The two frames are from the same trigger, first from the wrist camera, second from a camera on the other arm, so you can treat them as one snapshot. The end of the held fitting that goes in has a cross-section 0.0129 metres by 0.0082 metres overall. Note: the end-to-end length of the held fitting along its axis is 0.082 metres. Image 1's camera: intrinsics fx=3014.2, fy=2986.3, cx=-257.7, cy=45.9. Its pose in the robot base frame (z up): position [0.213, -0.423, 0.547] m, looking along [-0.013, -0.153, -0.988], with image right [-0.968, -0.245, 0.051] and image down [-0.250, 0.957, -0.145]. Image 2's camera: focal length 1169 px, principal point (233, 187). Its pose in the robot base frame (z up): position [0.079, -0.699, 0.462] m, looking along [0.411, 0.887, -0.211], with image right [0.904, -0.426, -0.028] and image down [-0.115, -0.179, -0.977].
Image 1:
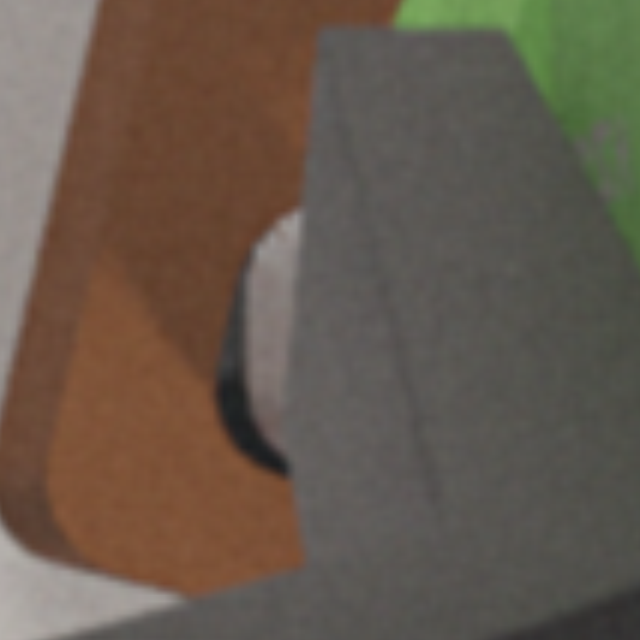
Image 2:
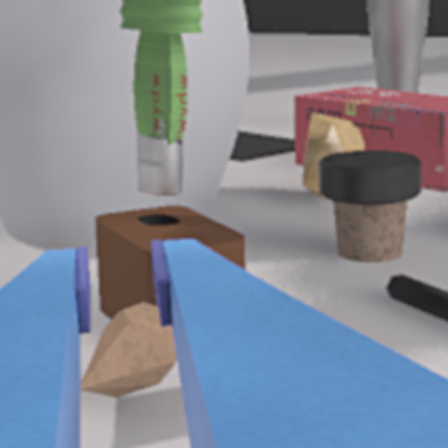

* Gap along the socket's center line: 7.0 mm
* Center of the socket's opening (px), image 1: (311, 347)
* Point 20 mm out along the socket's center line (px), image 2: (155, 139)
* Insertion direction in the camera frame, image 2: [0.03, 0.98, 0.21]
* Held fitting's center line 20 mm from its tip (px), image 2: (160, 110)
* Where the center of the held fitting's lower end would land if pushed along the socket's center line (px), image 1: (297, 346)
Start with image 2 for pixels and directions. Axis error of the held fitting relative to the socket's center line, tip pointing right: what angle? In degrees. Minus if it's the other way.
-2.5
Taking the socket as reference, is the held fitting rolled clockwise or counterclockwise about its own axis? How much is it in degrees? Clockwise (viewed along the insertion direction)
Counterclockwise, 13.9°
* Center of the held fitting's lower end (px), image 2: (159, 191)
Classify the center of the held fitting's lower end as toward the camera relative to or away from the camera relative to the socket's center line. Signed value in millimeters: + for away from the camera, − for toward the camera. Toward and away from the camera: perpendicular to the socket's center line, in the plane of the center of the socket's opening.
0.4
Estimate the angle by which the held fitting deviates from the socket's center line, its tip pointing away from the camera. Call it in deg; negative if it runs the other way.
-0.9
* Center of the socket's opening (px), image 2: (158, 219)
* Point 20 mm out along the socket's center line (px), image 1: (418, 327)
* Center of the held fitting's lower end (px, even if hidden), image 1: (330, 339)
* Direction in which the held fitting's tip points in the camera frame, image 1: [-0.01, 0.16, 0.99]
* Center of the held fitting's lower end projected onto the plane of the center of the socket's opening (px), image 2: (161, 219)
